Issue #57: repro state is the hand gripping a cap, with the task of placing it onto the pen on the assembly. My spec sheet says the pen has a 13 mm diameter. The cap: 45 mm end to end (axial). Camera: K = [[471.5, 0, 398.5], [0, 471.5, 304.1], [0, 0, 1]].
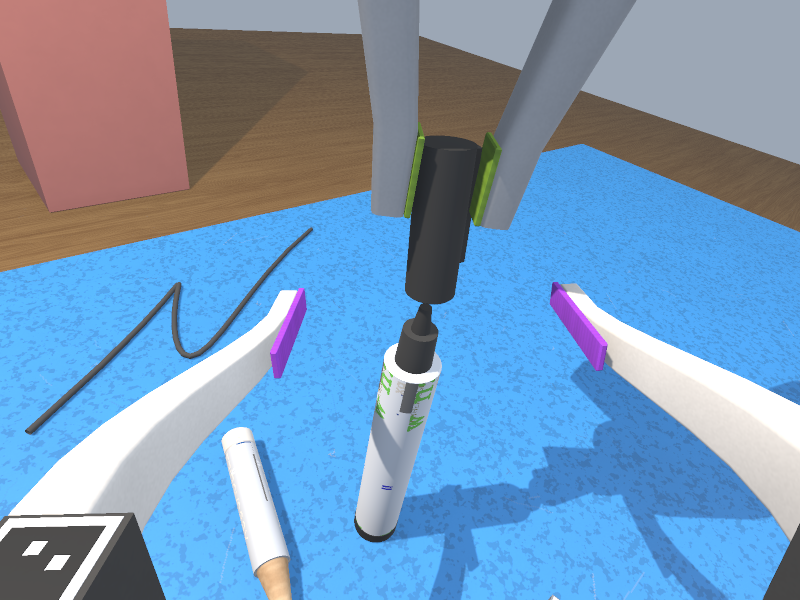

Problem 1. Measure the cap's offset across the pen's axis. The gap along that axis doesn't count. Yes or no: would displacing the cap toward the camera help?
Yes
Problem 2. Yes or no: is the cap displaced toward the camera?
No
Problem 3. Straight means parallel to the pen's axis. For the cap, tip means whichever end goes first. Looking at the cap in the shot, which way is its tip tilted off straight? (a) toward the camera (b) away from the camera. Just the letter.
a
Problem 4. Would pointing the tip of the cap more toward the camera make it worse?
Yes
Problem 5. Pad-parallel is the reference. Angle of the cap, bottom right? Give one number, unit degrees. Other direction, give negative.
+4.6
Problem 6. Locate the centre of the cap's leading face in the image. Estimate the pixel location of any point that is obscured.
(429, 291)
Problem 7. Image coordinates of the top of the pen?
(426, 306)
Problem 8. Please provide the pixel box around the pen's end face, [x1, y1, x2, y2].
[419, 303, 432, 310]
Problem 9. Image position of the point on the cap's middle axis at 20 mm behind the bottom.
(436, 231)
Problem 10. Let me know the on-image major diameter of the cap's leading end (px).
50 px
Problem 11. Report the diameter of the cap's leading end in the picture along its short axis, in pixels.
25 px
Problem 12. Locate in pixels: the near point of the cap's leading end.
(426, 304)
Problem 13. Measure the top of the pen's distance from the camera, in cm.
14.7 cm
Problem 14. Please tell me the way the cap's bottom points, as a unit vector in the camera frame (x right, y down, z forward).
[-0.07, 0.84, 0.53]
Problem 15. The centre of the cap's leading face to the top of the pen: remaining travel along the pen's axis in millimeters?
3.9 mm
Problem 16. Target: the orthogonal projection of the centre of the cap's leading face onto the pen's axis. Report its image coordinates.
(428, 297)
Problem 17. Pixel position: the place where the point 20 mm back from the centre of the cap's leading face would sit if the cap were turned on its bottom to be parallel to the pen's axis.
(443, 235)
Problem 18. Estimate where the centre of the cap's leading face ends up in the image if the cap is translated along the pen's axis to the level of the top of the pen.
(427, 301)
